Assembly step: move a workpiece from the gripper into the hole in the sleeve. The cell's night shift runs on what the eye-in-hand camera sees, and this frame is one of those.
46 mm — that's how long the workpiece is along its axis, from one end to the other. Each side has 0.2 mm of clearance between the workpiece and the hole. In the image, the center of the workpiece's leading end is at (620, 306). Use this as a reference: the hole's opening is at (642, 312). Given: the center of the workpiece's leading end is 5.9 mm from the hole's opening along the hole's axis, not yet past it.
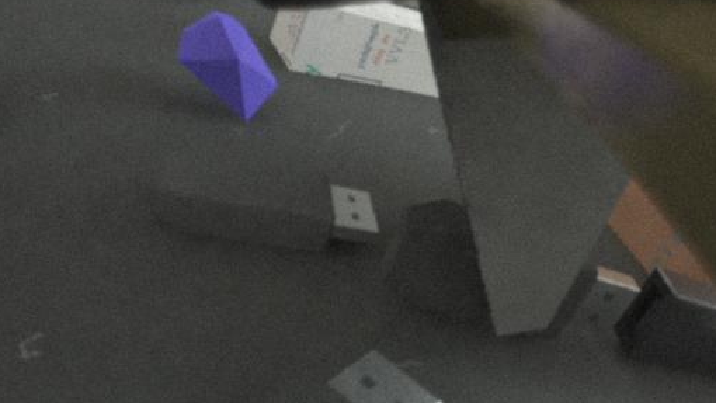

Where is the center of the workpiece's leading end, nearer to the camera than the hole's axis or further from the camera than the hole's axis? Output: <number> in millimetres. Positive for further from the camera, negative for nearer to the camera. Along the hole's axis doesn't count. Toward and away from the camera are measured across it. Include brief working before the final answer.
Tip at (620, 306), hole at (642, 312)
Gap along the axis ≈ 5.9 mm
Pushed straight in, it lands at (642, 312)
Its miss has a component of 0.1 px nearer to the camera
Scale that way ≈ 3.07 px/mm
Offset = 0.1 / 3.07 = 0.0 mm
Final answer: 0.0

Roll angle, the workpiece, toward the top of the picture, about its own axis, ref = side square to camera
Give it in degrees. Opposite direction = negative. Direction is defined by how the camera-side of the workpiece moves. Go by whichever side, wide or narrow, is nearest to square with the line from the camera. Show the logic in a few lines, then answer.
Across its tip, its midline runs from (604, 327) to (636, 283)
Square to the camera, that would run from (612, 335) to (628, 277)
So it's rolled about 32° toward the bottom of the picture
Final answer: -32
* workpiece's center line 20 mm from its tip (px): (533, 282)
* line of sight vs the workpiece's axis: 53 deg
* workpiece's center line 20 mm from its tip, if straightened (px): (534, 282)
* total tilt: 0 deg
